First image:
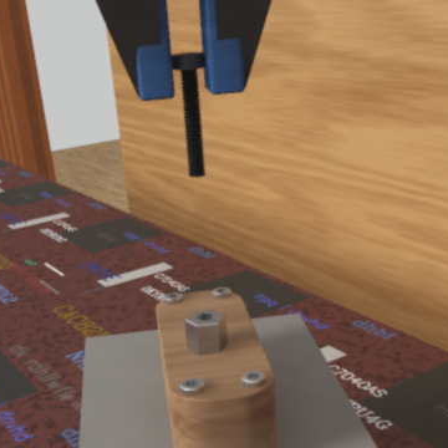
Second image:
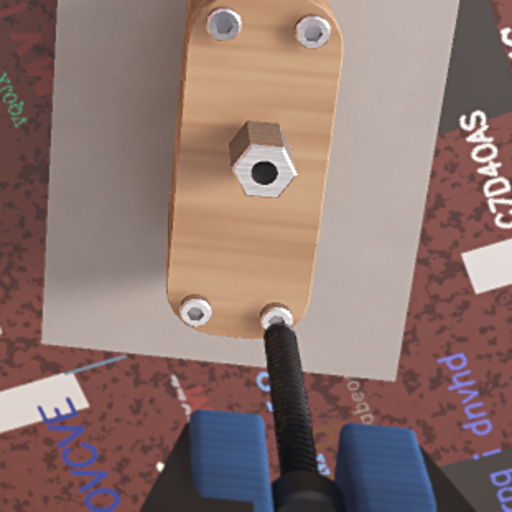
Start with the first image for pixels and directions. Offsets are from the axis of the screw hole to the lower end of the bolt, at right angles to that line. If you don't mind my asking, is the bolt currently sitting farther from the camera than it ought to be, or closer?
farther
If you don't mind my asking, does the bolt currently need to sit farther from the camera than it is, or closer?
closer
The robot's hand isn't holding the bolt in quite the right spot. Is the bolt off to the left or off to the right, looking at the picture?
It's off to the right.
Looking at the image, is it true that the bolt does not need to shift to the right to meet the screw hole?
Yes
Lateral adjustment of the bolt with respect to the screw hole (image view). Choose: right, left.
Left
